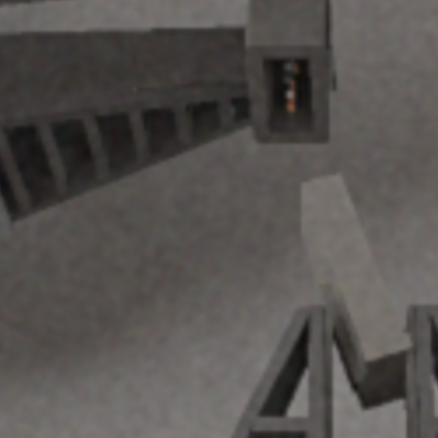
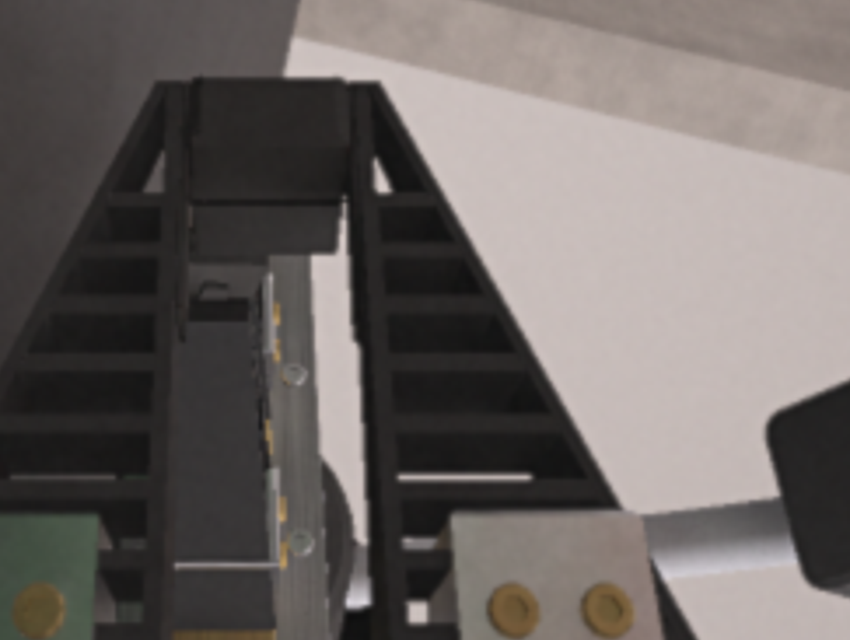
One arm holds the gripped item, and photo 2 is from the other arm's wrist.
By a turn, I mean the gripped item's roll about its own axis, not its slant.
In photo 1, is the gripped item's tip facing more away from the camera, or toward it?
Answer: Away
